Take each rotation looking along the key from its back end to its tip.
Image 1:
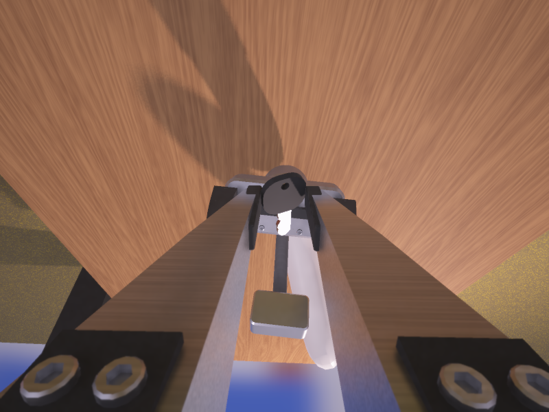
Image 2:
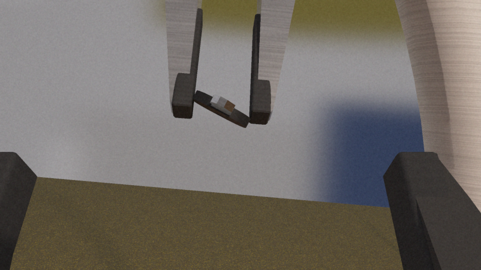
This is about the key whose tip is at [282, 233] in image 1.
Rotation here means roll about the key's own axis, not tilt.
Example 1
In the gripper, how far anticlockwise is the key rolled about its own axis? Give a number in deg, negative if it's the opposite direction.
23
